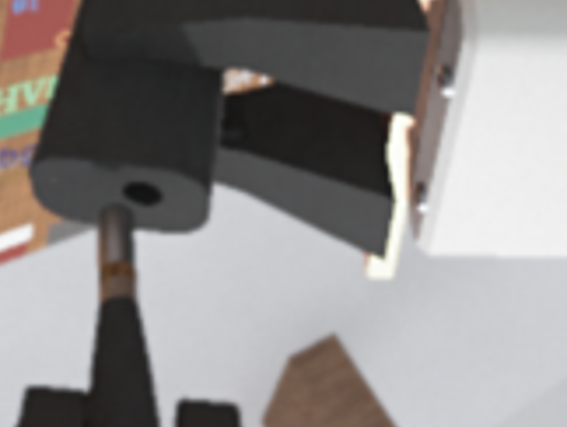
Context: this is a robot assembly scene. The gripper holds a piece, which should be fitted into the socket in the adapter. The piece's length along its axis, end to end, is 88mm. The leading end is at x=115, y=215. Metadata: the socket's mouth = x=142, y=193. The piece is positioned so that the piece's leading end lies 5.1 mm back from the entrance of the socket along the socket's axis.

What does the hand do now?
Swing the piece's tail end 12.3° to the left and 10.7° away from the viewer, pivoting on its leading end. Move the piece 3.7 mm to the right and 0.8 mm away from the viewer. Then guide it straight in.

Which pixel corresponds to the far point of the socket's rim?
x=140, y=205

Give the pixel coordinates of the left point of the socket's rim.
x=122, y=189

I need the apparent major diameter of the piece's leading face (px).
38

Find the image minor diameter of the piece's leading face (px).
26

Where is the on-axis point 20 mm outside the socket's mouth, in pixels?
x=119, y=321

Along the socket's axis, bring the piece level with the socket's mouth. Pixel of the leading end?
x=121, y=186

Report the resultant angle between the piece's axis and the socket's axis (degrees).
16.3

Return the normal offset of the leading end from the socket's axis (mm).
3.8
